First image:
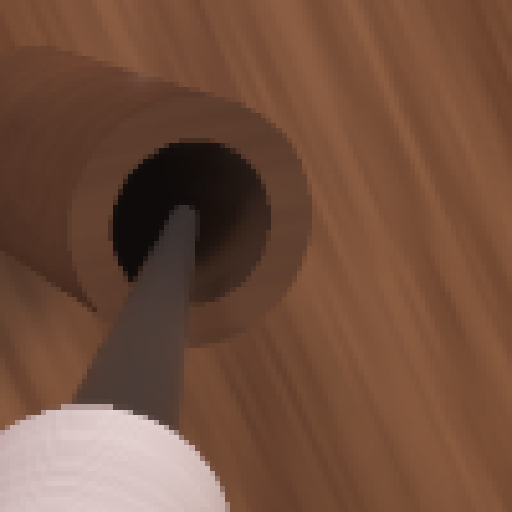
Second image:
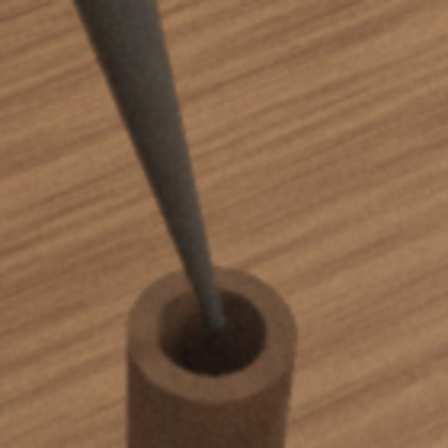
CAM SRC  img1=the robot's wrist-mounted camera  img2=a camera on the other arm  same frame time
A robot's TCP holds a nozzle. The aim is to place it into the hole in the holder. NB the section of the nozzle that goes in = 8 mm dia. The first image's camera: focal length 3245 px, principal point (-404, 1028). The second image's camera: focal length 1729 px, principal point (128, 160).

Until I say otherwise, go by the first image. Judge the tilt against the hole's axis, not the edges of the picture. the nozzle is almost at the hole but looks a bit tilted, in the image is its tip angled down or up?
its tip is angled up.
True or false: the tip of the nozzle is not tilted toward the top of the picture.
False
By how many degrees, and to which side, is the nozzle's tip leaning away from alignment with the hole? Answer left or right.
17 degrees, right
